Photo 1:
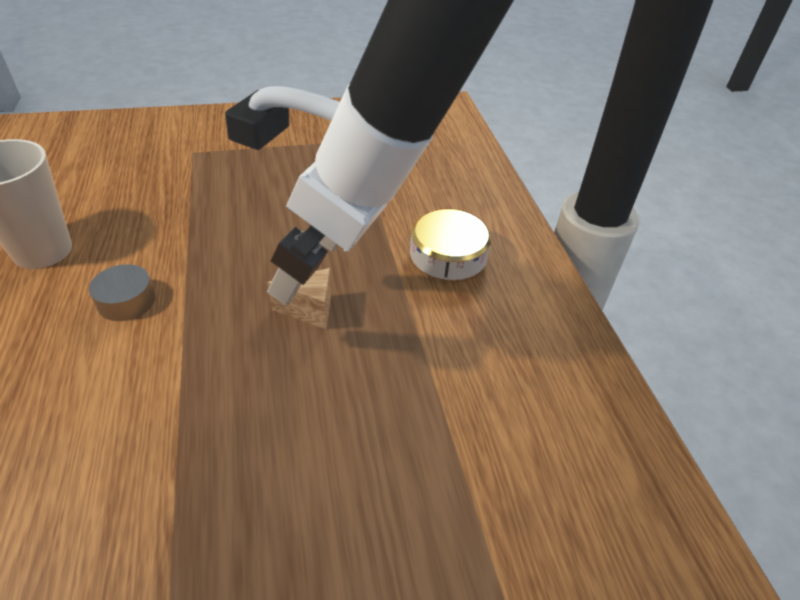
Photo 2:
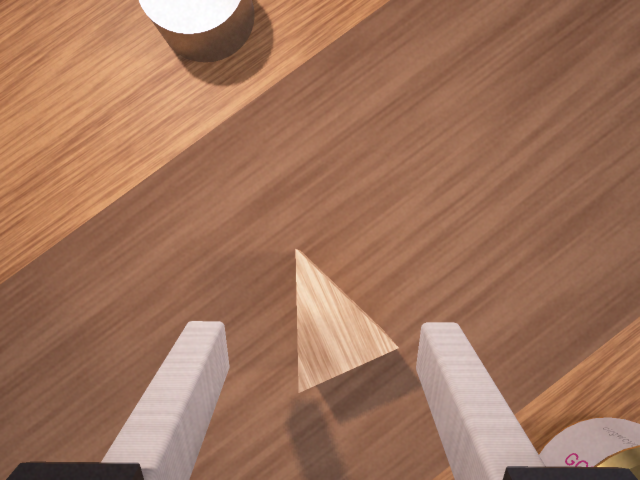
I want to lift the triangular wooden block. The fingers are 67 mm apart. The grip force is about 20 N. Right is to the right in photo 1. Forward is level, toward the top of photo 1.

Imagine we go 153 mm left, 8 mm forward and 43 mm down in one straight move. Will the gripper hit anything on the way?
No.
